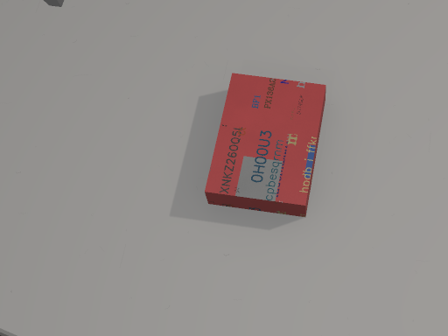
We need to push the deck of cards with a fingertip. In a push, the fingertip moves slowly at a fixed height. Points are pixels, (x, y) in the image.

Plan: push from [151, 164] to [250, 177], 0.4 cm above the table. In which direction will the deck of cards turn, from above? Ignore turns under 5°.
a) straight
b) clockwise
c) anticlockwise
c

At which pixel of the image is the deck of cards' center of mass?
[268, 143]

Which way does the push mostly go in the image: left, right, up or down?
right
